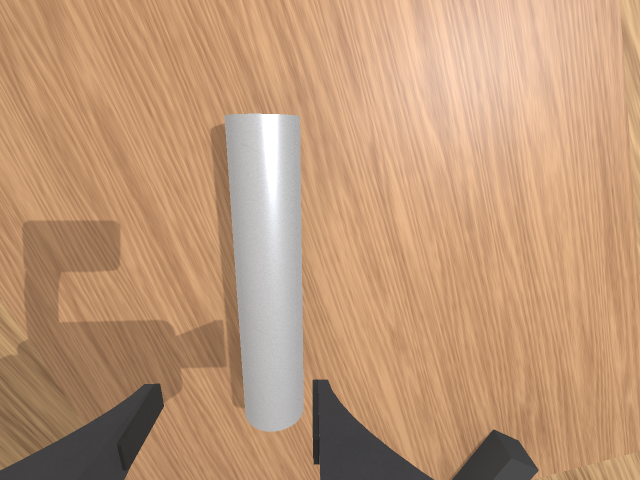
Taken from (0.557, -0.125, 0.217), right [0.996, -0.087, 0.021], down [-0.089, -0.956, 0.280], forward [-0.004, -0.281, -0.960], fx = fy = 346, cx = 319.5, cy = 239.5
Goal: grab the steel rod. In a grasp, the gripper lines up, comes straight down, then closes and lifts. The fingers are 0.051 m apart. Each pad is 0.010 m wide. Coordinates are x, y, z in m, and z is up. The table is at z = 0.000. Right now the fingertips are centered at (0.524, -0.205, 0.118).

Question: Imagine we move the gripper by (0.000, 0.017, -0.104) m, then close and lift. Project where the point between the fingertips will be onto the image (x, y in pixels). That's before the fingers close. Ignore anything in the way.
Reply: (269, 250)

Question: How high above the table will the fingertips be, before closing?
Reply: 0.014 m

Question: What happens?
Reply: It swings in the fingers, since they grip too far from its center of mass.

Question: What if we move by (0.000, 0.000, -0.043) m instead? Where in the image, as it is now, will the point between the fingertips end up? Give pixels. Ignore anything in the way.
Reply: (257, 326)

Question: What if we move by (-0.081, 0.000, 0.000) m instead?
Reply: (1, 413)

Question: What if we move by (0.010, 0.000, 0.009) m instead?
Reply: (263, 409)

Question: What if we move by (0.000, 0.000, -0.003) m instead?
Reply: (240, 385)

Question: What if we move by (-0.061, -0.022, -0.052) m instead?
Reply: (145, 366)

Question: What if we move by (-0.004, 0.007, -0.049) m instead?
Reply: (248, 306)

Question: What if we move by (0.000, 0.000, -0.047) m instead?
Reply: (258, 322)
